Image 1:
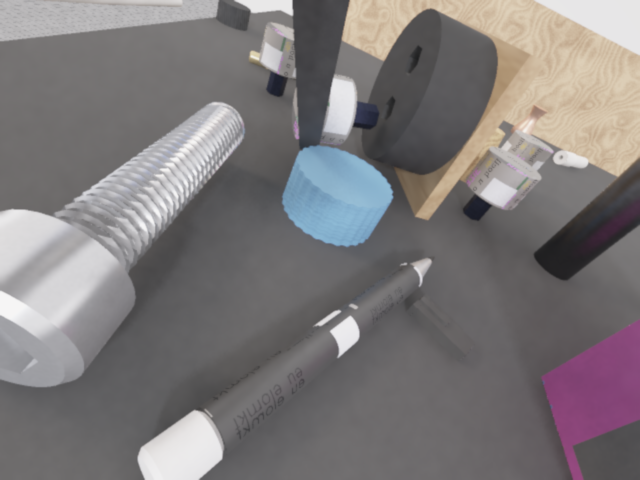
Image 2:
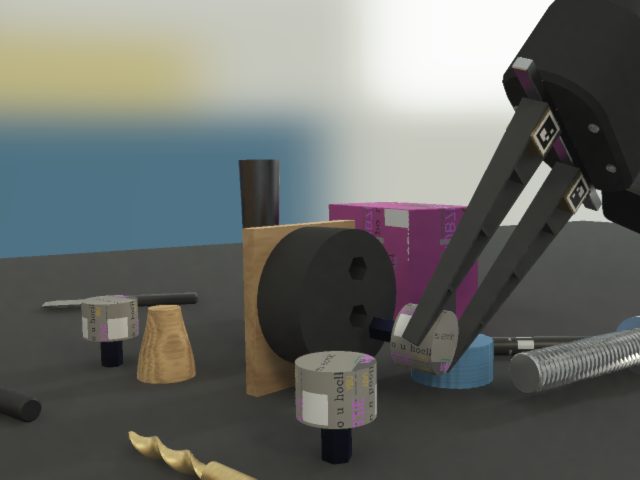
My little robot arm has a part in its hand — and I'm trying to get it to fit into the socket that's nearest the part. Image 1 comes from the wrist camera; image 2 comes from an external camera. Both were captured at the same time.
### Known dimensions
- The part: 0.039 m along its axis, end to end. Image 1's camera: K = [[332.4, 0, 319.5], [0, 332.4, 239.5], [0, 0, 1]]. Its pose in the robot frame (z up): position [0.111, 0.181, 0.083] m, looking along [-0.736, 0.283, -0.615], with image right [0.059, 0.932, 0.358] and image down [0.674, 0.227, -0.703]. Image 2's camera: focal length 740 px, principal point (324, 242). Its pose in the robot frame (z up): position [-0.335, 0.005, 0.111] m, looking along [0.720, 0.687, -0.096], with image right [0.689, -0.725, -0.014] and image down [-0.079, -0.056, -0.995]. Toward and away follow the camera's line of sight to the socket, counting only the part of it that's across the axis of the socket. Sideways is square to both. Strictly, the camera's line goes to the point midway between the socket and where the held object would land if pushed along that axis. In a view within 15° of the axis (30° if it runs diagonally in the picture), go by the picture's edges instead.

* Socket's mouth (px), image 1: (388, 109)
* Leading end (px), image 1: (373, 117)
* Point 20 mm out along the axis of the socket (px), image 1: (353, 95)
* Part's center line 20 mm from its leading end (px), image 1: (337, 111)
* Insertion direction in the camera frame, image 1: [0.93, 0.23, 0.28]
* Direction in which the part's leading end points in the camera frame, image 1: [0.93, 0.03, 0.36]
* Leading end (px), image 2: (374, 327)
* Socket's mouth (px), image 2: (358, 317)
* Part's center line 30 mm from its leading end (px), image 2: (428, 339)
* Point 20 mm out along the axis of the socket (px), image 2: (389, 322)
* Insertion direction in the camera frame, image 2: [-0.72, -0.06, 0.69]
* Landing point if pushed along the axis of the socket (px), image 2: (364, 325)
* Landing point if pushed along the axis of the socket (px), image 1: (385, 121)
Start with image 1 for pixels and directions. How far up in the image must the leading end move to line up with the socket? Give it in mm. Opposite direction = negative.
6.1
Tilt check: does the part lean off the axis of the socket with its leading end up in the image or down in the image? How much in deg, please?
Up, 8°
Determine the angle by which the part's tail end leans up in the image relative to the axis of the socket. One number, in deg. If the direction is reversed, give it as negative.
-8
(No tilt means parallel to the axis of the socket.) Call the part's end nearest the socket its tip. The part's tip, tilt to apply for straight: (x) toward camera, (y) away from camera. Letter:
x
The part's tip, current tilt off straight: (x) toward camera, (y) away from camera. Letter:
y
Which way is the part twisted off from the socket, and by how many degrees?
Clockwise, 14°
